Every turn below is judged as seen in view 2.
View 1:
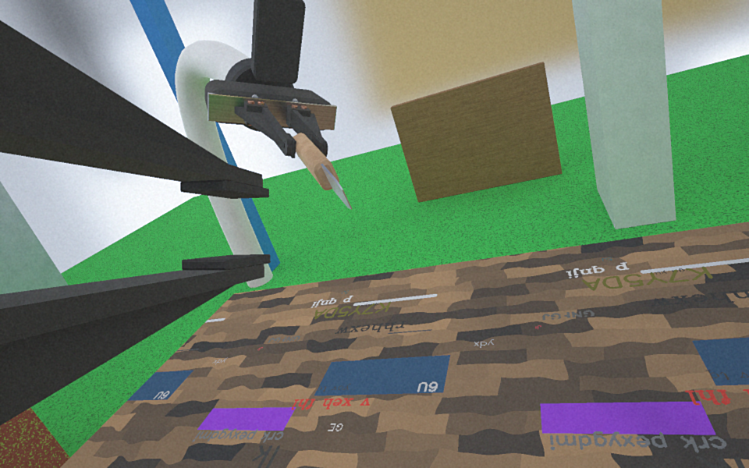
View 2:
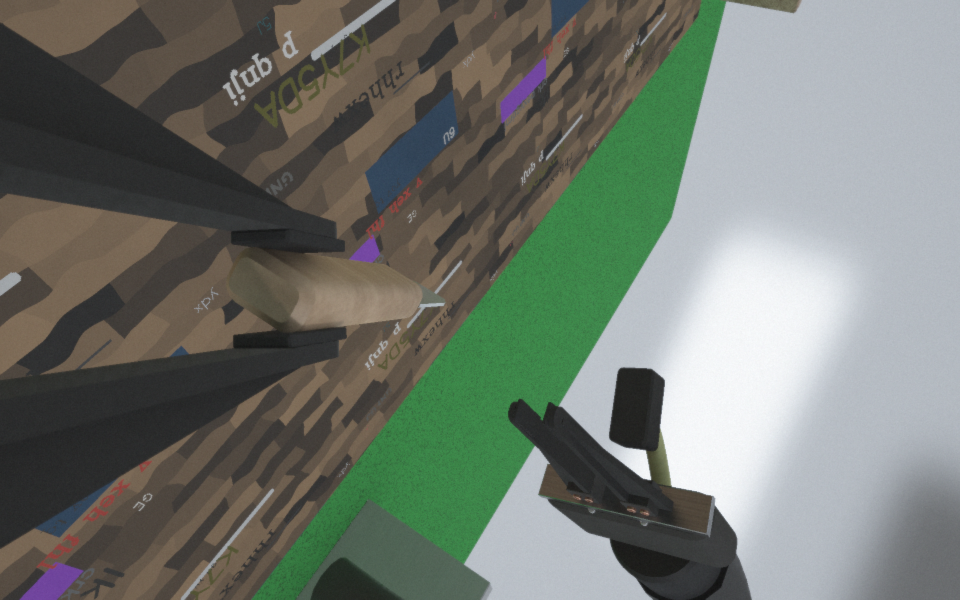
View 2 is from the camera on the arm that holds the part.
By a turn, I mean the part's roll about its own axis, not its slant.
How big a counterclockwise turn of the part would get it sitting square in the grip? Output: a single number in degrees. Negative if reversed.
31
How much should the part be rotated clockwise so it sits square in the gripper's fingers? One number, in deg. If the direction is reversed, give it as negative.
-31
